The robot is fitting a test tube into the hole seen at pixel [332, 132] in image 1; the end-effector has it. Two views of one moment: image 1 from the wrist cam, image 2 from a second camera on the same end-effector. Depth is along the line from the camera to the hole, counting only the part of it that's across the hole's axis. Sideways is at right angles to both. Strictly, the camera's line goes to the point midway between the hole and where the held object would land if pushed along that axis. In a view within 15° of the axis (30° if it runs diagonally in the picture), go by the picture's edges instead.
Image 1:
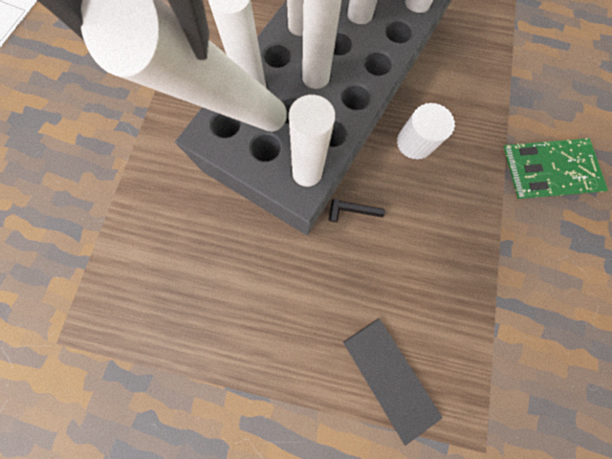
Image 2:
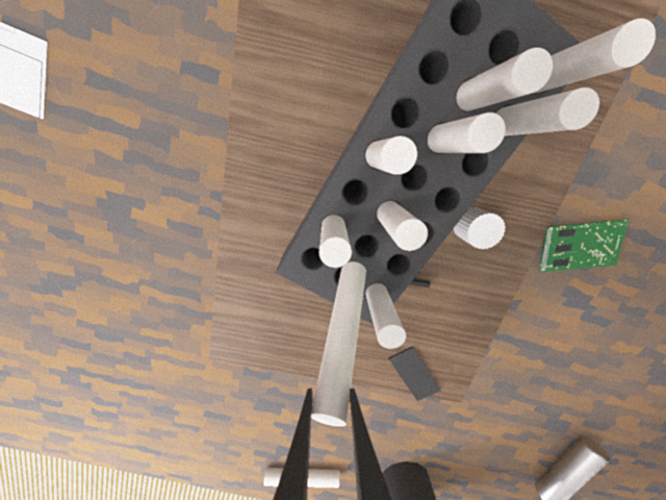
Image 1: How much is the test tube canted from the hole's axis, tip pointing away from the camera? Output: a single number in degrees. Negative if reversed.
26

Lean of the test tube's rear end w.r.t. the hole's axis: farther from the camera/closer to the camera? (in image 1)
Closer
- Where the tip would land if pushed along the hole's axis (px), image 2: x=352, y=262
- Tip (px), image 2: x=354, y=269
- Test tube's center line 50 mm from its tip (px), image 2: x=342, y=336

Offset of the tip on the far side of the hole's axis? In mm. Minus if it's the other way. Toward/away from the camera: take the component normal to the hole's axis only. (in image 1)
1.8

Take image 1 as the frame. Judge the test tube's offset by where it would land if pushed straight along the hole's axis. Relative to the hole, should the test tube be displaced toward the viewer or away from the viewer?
Toward the viewer
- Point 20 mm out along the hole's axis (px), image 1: x=337, y=110
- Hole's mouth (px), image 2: x=398, y=265
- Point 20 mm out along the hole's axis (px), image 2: x=406, y=277
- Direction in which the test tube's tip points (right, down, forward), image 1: [0.20, -0.24, 0.95]

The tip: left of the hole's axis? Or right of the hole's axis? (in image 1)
Left

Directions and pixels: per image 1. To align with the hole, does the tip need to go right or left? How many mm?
Right, 34.2 mm
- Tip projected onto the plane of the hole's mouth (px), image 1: x=274, y=128
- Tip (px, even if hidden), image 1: x=272, y=115

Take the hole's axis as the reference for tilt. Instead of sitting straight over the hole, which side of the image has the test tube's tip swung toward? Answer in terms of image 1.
Right

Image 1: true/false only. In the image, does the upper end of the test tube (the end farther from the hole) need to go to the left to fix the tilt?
false
